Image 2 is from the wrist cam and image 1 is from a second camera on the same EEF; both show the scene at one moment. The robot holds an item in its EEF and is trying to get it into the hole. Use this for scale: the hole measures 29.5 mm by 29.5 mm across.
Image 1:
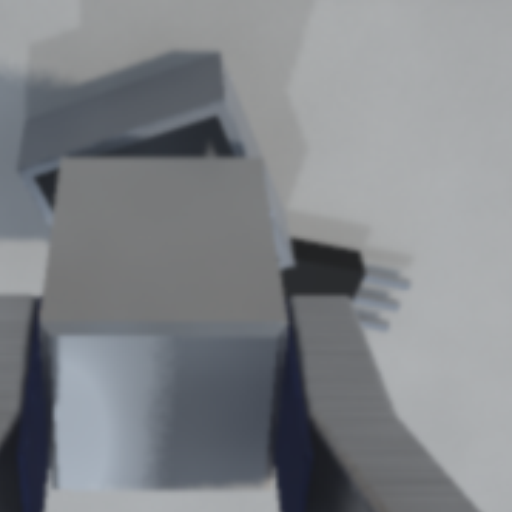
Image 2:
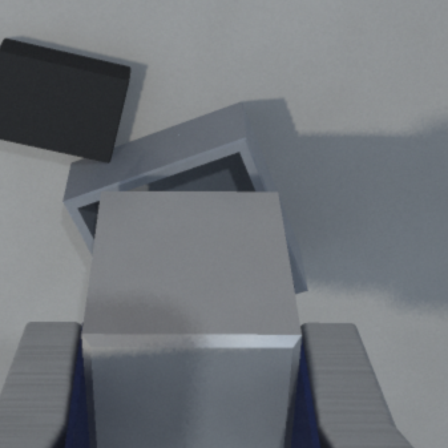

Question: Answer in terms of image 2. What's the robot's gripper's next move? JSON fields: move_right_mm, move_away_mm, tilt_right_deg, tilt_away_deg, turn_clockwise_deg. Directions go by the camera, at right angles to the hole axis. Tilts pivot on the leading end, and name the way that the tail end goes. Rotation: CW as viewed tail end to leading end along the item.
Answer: {"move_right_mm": 0.0, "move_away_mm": 0.0, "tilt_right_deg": 0, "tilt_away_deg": -2, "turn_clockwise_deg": -22}
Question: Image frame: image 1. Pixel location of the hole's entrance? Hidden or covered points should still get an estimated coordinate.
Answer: (159, 220)
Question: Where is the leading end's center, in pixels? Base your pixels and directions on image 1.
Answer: (160, 233)
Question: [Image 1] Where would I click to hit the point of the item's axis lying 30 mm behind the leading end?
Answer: (161, 371)
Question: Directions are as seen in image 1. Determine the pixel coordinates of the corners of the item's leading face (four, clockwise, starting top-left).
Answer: (70, 159), (251, 160), (242, 300), (76, 300)
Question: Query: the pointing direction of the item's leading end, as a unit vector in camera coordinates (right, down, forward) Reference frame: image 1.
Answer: [0.01, -0.55, 0.83]
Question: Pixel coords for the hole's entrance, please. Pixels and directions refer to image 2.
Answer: (188, 248)
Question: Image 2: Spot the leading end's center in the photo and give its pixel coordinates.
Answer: (188, 259)
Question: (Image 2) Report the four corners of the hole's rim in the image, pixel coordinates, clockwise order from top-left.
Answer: (77, 208), (239, 151), (295, 287), (144, 334)
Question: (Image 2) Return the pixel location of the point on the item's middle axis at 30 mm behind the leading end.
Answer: (190, 379)
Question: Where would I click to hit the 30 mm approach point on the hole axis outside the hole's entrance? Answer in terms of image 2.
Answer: (189, 359)
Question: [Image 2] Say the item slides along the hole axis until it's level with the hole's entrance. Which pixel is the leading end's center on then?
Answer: (188, 248)
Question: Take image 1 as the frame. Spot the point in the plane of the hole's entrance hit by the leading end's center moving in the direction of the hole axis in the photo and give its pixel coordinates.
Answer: (160, 220)
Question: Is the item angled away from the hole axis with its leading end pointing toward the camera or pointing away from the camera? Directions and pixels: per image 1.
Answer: away
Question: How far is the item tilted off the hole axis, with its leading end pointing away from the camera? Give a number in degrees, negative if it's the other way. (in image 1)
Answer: 2
